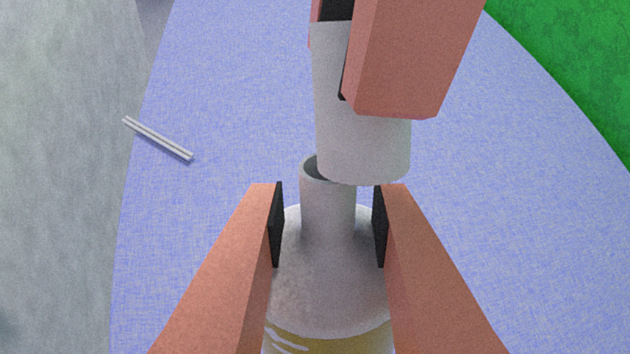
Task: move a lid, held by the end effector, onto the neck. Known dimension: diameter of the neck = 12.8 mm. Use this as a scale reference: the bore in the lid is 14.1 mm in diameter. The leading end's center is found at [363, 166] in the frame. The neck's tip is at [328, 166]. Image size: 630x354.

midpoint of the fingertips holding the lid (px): [358, 81]
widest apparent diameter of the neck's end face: 60 px
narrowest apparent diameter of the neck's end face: 33 px
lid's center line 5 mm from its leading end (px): [363, 141]
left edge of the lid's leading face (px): [317, 167]
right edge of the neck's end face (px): [358, 167]
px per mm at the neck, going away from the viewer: 2.6
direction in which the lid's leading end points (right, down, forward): [0.05, 0.92, 0.38]
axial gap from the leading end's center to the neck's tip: 4 mm
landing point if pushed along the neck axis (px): [362, 183]
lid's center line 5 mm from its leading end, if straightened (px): [365, 143]

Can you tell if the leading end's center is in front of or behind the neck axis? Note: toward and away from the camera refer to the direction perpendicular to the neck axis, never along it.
in front

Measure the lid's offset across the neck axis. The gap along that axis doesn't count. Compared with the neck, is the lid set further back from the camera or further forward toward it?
Further forward

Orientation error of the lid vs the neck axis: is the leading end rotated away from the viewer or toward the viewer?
toward

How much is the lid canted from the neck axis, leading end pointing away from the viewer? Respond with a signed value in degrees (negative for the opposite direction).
-10
